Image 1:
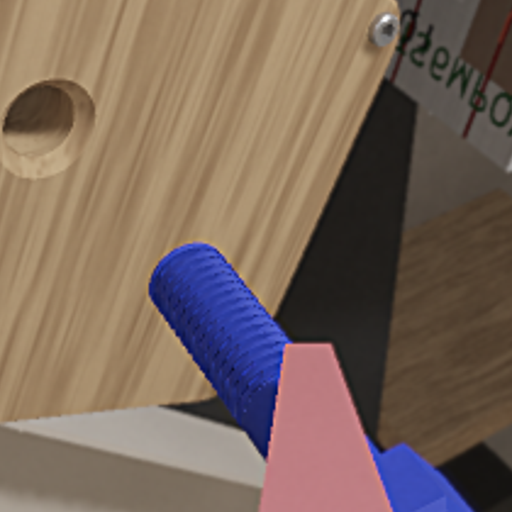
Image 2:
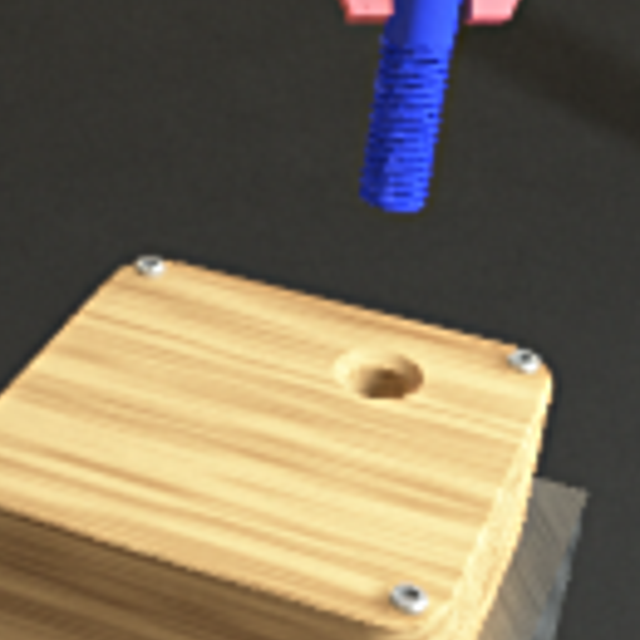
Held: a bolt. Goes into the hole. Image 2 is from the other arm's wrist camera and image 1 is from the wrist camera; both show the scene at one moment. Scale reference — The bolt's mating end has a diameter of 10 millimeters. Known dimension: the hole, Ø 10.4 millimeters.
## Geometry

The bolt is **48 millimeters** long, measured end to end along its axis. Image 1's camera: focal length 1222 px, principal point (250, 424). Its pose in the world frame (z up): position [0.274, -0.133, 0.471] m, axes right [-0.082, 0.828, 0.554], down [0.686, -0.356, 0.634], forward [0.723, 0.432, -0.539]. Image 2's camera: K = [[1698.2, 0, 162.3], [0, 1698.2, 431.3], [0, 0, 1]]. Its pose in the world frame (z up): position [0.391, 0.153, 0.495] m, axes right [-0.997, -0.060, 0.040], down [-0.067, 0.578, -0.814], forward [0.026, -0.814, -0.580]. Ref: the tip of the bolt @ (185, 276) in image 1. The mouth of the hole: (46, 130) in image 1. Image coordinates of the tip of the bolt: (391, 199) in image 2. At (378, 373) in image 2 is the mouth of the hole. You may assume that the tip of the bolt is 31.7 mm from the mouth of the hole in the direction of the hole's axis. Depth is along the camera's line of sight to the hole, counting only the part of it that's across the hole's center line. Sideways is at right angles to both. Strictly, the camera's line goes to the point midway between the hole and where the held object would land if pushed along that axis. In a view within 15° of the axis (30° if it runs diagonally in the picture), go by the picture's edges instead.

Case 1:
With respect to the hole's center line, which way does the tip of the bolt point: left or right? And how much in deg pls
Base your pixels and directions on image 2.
left, 2°
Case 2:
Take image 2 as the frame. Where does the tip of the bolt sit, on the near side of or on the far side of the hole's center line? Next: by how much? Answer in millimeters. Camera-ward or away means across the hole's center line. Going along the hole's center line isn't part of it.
near side, 1.8 mm
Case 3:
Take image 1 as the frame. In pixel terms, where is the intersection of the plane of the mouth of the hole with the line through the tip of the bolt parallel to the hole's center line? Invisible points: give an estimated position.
(58, 138)
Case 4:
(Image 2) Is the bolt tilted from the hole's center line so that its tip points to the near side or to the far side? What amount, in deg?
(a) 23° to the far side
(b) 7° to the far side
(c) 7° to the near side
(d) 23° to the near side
c
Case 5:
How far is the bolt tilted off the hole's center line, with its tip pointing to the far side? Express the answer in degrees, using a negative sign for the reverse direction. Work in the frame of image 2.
-7
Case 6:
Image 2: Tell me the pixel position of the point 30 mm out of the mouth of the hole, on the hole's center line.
(401, 204)
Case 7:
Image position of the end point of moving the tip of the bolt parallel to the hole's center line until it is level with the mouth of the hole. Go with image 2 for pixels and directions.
(367, 378)
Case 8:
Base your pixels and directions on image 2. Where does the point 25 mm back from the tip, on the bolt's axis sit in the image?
(418, 31)
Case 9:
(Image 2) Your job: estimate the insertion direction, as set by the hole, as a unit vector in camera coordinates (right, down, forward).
[-0.04, 0.81, 0.58]
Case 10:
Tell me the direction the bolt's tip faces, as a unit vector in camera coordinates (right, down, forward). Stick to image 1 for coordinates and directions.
[-0.46, -0.64, 0.62]
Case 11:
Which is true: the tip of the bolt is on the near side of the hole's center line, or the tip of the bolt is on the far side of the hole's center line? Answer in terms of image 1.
far side
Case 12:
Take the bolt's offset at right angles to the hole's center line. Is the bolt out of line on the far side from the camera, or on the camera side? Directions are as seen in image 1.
On the far side from the camera, 2.4 mm.
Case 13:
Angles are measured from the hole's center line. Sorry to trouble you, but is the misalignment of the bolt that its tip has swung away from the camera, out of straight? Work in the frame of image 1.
Yes
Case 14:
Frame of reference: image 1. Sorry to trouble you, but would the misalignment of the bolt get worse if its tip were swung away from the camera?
Yes
